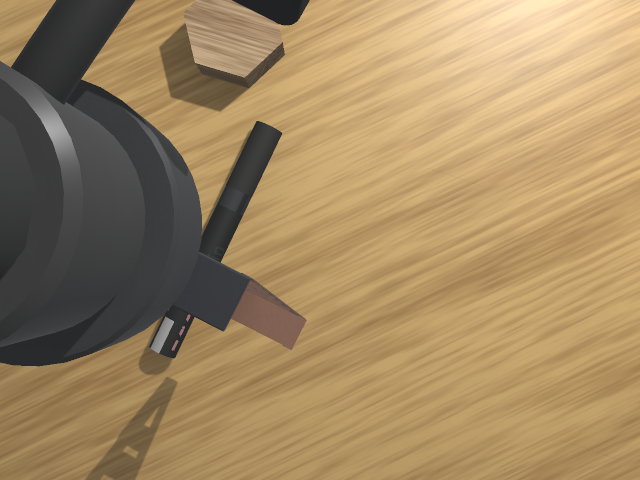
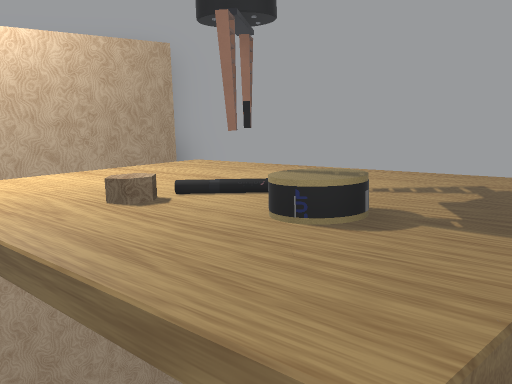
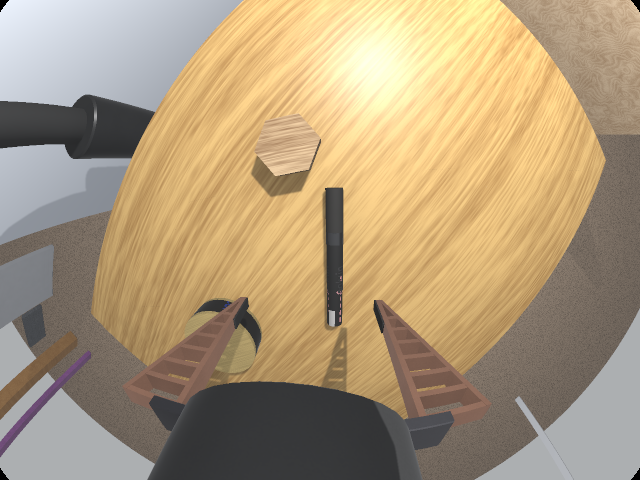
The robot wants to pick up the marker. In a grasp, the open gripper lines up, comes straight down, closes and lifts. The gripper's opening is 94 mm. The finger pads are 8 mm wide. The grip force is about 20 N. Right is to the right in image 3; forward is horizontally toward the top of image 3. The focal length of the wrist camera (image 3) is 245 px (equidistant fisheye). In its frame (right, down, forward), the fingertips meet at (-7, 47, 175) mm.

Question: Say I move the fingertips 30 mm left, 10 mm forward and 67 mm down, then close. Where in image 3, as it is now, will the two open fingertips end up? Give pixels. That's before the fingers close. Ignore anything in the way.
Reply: (238, 259) and (331, 261)

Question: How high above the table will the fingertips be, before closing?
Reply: 5 mm

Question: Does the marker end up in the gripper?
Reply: No.
